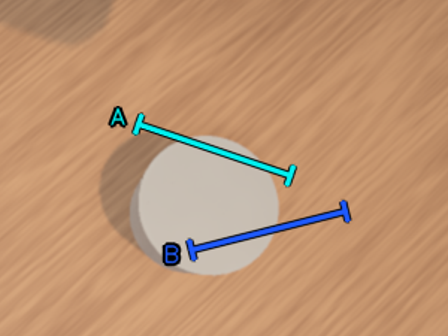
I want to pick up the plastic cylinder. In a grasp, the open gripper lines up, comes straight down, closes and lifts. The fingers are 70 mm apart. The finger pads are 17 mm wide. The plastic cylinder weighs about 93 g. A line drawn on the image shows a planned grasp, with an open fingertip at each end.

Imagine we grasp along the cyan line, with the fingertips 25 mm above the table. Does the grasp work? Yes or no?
No
